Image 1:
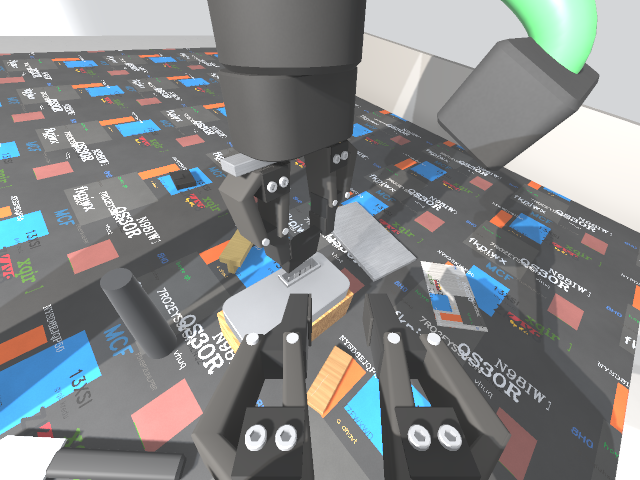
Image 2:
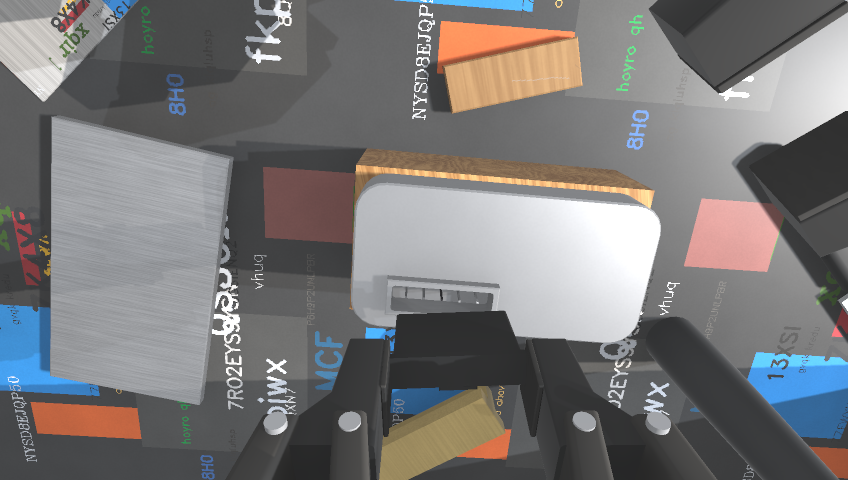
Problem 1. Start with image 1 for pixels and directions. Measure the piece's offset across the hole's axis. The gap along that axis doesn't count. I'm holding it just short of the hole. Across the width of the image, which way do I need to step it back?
To the right.
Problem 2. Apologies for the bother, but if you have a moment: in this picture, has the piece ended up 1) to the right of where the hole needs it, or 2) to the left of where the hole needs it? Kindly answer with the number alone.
2
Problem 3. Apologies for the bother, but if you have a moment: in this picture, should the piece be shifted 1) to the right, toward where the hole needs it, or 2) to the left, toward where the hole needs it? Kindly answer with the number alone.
1
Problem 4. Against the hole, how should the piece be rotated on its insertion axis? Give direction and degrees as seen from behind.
Clockwise 7°
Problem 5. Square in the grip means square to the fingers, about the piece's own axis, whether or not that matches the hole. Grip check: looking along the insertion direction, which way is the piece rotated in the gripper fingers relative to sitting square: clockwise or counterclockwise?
Counterclockwise
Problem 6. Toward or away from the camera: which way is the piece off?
Toward the camera
